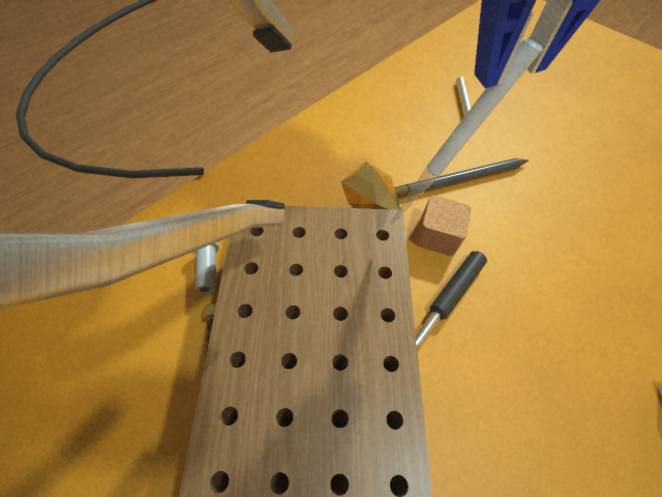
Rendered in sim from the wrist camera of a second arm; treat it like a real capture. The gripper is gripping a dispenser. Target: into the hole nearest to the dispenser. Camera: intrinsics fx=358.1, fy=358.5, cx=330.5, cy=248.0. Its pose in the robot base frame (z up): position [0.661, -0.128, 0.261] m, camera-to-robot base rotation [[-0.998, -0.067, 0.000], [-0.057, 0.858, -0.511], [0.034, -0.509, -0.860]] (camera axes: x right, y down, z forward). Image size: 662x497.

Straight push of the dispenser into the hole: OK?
Not yet. Tilt the dispenser's top 17° left and 14° closer to the camera, pivoting on its tip. Move the dispenser 2.6 mm left and 2.1 mm farther from the camera. Then guide it straight in.

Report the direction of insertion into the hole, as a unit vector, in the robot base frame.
[0.00, 0.00, -1.00]

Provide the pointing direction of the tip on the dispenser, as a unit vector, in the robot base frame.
[0.34, 0.15, -0.93]

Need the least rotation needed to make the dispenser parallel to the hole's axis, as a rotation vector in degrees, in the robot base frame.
[-9, 20, 0]

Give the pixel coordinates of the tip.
(390, 224)

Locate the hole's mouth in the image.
(382, 235)

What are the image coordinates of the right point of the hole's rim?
(389, 237)

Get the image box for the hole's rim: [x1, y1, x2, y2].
[376, 229, 389, 240]

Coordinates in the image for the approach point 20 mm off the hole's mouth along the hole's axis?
(388, 215)

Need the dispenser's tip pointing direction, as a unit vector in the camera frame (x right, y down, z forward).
[-0.38, 0.58, 0.72]

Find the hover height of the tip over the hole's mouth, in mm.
15.5 mm

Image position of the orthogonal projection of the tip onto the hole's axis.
(387, 220)

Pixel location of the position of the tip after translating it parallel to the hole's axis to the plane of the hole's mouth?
(386, 239)

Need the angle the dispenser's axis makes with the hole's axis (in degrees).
22°
